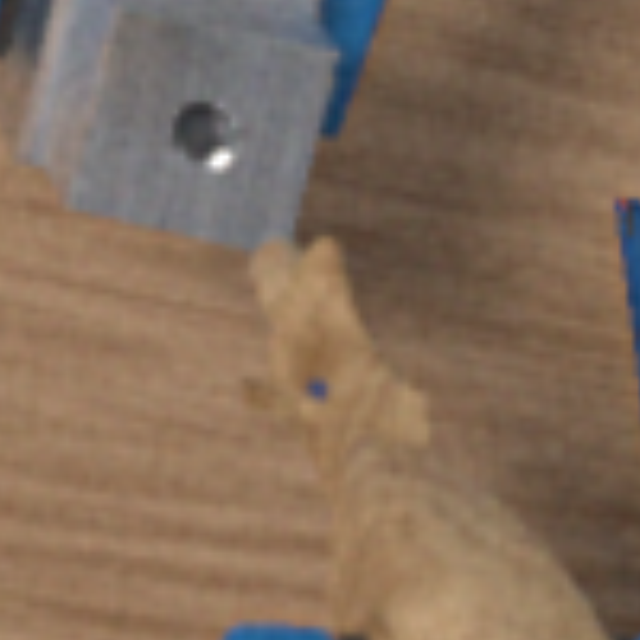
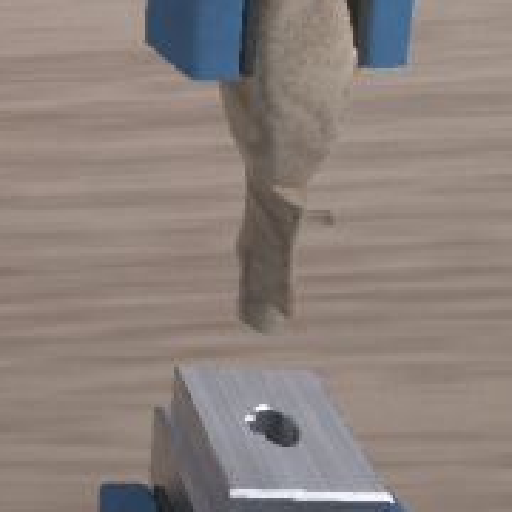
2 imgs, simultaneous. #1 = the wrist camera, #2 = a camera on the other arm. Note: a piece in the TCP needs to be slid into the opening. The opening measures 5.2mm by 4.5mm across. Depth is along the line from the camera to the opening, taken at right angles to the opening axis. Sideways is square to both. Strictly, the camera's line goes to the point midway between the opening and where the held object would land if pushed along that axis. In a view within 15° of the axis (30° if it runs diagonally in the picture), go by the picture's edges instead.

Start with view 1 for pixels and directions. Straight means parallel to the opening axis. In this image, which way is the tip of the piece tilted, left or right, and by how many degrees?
Right, 2 degrees

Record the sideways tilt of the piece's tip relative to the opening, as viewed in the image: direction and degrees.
Right, 2°

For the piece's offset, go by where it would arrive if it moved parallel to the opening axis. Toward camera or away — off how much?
2 mm away from the camera.

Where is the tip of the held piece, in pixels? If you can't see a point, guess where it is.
(278, 267)

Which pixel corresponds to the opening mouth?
(203, 134)

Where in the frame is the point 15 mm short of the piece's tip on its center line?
(369, 453)

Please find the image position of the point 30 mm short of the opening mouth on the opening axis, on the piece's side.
(390, 472)

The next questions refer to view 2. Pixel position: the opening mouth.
(275, 425)

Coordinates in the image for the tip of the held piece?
(262, 321)

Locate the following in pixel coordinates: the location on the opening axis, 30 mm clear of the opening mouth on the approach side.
(293, 167)

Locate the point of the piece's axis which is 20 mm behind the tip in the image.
(275, 147)

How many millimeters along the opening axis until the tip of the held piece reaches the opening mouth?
11 mm

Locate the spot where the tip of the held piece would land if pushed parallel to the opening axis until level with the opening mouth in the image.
(255, 412)

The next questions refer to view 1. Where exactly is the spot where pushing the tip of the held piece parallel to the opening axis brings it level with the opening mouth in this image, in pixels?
(218, 159)

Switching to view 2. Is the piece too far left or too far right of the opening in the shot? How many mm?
Left, 2 mm

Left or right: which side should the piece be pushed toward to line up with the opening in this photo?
right

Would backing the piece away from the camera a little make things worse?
Yes

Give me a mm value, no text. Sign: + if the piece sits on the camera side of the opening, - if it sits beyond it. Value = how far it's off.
-1
